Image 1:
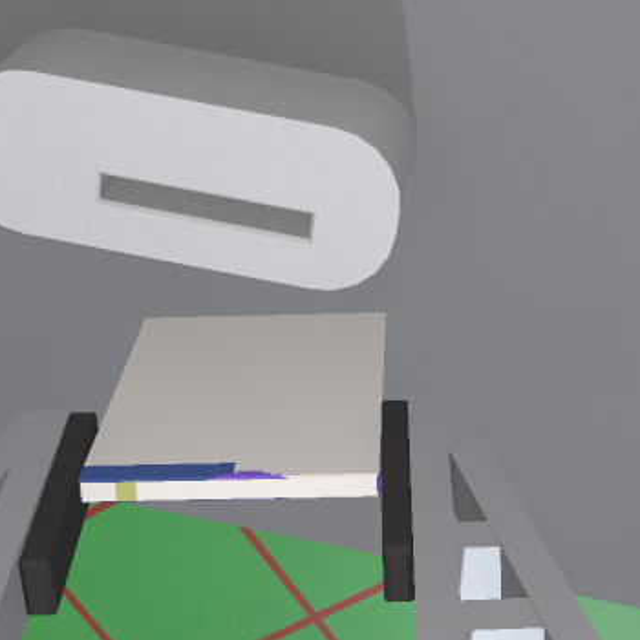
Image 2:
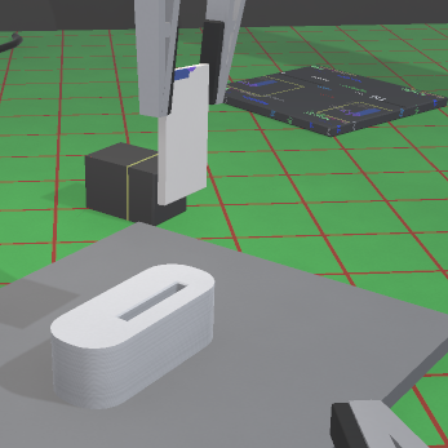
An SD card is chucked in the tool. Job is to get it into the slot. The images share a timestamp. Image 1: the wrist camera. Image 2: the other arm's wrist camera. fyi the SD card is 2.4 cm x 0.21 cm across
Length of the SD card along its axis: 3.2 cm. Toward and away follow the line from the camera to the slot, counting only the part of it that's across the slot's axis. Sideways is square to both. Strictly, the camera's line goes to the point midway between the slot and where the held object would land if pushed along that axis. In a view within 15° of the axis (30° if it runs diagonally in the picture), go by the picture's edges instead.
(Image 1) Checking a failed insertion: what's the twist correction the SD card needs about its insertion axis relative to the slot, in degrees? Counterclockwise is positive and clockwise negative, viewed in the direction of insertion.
-10°
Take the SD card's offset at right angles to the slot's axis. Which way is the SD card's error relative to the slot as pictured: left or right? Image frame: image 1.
Right
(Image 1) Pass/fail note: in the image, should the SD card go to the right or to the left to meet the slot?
To the left
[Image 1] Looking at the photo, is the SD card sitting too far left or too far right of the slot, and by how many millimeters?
Too far right, 11.9 mm
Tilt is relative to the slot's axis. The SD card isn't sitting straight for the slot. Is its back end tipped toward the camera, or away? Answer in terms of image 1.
Toward
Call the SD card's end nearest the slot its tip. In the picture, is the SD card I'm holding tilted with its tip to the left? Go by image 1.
Yes
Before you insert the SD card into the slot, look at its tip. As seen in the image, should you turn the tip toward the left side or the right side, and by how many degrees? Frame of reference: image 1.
The right side, 4 degrees
